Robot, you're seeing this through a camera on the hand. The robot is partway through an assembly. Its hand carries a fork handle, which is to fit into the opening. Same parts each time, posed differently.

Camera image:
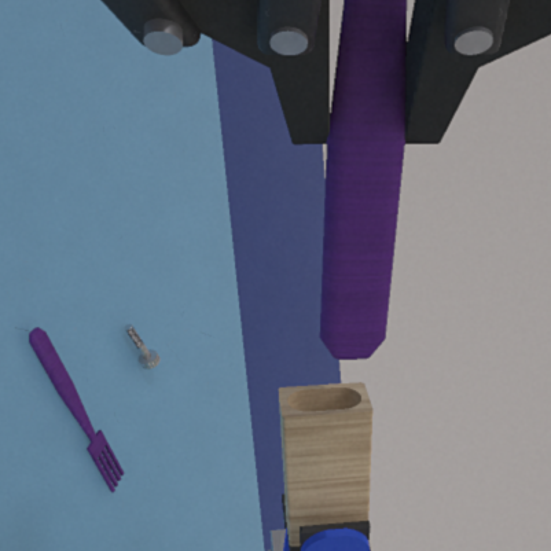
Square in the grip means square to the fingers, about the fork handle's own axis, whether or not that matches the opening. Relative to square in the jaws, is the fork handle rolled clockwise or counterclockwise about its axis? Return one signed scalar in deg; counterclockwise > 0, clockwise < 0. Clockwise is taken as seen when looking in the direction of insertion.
+8
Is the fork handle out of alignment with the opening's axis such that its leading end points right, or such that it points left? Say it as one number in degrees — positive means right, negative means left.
-3
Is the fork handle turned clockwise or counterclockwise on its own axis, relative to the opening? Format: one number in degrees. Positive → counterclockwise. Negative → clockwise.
+1
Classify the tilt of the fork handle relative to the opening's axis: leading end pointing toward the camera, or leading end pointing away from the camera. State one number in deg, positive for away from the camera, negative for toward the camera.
0
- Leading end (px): [351, 355]

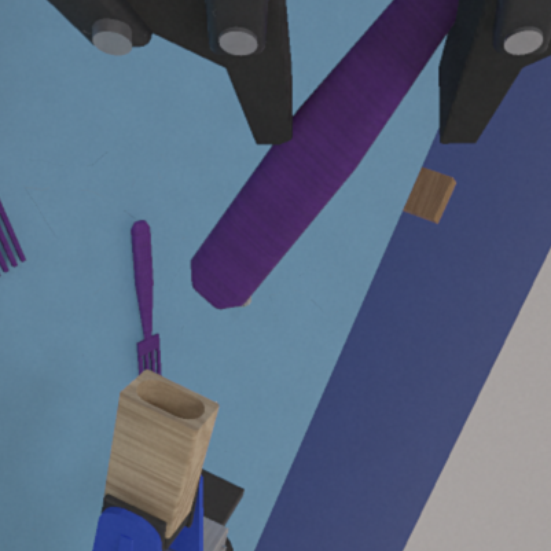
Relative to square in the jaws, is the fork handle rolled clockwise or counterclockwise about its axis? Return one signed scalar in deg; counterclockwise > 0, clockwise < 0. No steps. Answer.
-21
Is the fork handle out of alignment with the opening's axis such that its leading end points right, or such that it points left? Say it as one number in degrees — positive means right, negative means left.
-19
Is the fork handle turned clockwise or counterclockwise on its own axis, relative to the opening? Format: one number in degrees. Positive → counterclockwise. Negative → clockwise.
+2
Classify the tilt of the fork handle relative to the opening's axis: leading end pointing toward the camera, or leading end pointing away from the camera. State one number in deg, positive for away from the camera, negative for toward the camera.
+7
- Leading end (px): [208, 295]

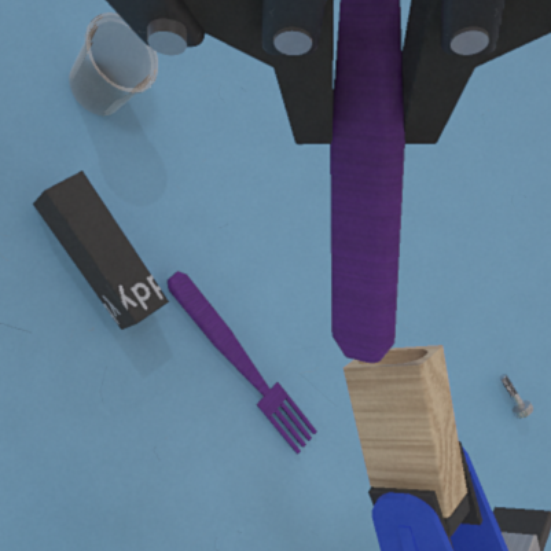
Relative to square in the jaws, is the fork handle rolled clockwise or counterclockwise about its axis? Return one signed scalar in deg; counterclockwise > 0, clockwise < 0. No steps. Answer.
-29
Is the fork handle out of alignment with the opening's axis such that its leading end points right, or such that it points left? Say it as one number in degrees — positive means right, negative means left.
-12
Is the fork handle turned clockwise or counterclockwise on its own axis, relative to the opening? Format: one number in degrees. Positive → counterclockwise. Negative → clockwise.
+1
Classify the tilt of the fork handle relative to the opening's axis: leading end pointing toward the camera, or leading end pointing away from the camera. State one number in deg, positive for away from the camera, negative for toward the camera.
+11
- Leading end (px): [362, 356]
